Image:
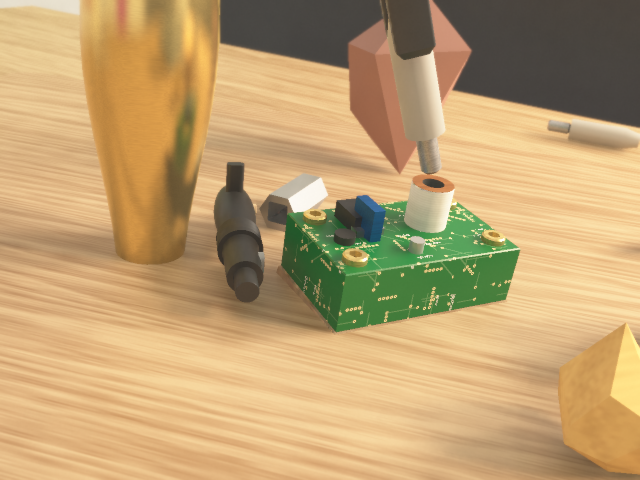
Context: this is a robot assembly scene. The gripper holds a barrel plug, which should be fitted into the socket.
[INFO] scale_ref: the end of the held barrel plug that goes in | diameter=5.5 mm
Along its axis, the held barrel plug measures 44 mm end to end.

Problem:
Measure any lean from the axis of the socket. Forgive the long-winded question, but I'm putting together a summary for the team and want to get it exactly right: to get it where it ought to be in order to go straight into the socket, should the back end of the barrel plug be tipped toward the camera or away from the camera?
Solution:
Away
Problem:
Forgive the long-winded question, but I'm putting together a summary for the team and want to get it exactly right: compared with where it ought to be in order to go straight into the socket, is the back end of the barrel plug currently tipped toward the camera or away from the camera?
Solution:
Toward
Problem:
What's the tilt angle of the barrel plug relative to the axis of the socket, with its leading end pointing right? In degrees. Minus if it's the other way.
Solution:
19.7
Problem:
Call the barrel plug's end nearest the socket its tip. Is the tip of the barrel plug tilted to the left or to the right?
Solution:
The tip is tilted to the right.
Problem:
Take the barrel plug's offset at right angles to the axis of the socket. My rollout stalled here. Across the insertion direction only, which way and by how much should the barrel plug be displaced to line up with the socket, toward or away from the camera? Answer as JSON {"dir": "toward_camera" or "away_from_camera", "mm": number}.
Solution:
{"dir": "away_from_camera", "mm": 4}
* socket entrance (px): (433, 183)
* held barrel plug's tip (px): (431, 171)
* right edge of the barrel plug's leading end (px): (439, 170)
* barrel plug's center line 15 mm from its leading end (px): (422, 118)
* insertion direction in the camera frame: [-0.13, 0.87, 0.47]
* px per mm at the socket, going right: 3.7
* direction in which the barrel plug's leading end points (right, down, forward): [0.22, 0.85, 0.48]
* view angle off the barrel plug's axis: 64.8°
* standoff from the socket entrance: 5 mm
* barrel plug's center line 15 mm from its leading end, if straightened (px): (443, 116)
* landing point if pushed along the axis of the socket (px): (428, 187)
